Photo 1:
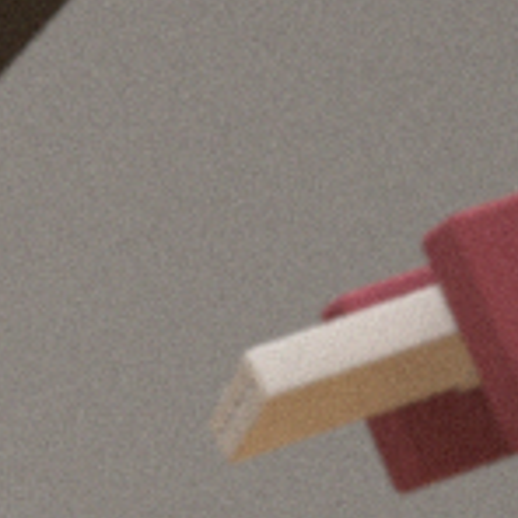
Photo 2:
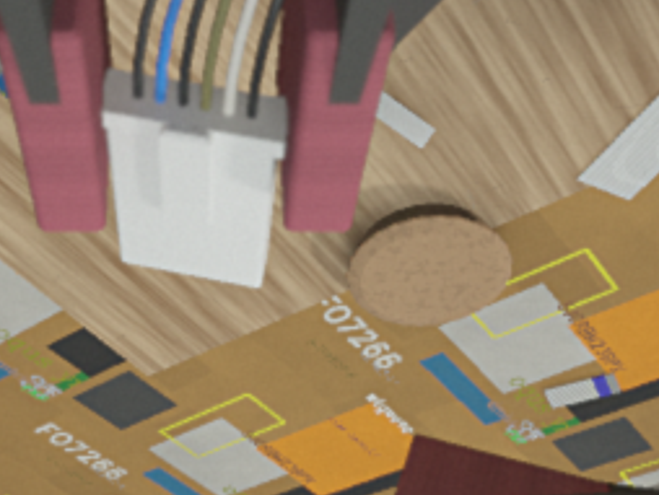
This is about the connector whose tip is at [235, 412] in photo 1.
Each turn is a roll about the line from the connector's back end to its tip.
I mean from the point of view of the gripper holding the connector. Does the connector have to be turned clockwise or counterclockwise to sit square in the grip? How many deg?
13° counterclockwise
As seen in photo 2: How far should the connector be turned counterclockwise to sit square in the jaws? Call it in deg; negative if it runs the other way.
13
